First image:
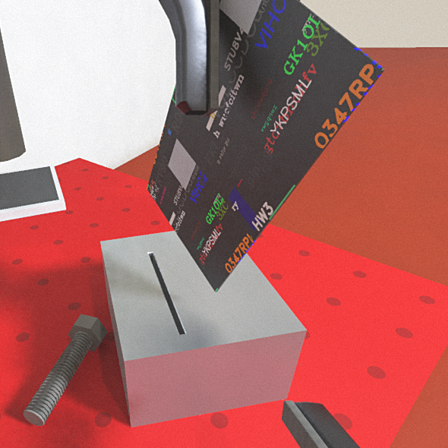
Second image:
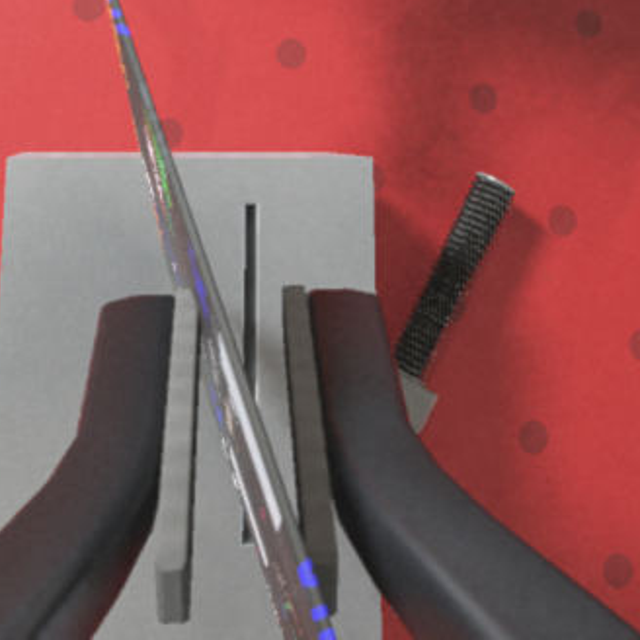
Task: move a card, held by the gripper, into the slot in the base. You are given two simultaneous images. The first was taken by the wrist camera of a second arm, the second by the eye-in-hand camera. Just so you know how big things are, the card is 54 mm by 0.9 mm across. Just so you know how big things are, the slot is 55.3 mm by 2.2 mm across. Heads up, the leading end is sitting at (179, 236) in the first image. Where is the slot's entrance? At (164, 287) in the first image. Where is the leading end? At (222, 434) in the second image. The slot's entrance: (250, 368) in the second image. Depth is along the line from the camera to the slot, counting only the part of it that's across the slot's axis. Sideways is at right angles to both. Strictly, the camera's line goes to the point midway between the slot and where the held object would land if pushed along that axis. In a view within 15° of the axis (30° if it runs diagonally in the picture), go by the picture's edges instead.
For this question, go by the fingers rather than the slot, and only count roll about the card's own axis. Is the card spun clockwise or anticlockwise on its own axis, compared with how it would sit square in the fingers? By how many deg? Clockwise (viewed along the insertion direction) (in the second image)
18.7° anticlockwise
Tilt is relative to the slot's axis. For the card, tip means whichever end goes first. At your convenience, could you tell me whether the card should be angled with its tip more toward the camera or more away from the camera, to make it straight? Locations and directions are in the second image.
Toward
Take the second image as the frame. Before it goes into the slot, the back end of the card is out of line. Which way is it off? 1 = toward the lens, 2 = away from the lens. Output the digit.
1
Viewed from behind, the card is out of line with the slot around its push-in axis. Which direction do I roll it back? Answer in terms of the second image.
Clockwise
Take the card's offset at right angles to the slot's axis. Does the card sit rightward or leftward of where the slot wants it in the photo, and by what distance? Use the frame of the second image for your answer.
Leftward, 9 mm
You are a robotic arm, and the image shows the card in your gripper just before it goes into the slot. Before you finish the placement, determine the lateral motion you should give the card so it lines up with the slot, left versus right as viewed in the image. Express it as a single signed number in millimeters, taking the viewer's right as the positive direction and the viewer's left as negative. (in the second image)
+9 mm
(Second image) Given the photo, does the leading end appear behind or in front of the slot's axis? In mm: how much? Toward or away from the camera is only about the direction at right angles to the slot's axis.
0 mm
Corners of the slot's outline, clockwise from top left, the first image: (148, 253), (152, 252), (185, 332), (179, 333)
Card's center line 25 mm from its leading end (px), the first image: (198, 194)
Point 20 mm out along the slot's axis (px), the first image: (163, 247)
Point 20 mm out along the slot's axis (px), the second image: (270, 400)
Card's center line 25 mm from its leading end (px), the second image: (218, 402)
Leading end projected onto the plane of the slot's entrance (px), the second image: (207, 396)
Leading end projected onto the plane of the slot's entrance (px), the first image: (178, 278)
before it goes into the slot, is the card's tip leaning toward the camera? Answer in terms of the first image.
no
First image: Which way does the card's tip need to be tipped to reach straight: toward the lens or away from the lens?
Toward the lens, by 22.3°.
